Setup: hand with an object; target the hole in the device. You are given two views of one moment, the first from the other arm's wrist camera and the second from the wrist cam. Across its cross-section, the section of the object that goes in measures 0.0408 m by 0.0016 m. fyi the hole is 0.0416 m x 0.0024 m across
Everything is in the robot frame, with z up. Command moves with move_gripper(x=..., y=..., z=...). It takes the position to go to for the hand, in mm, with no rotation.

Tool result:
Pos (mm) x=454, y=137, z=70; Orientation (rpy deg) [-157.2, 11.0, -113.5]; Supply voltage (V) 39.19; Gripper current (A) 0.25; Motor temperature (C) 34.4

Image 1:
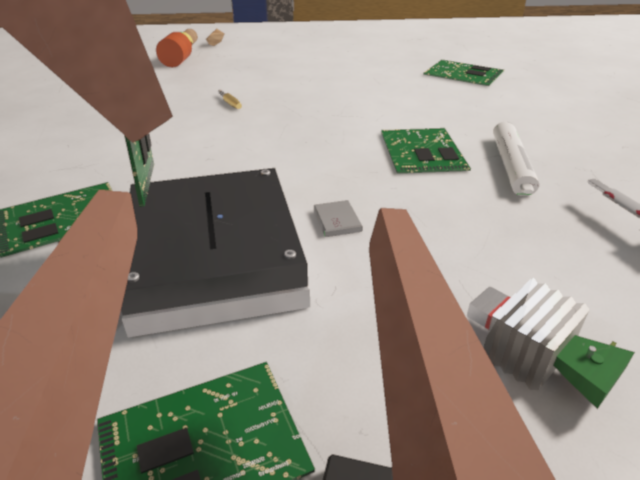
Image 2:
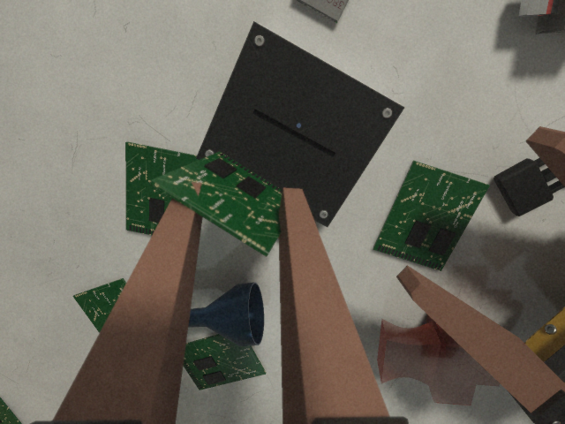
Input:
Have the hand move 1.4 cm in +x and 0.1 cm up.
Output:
move_gripper(x=468, y=137, z=71)
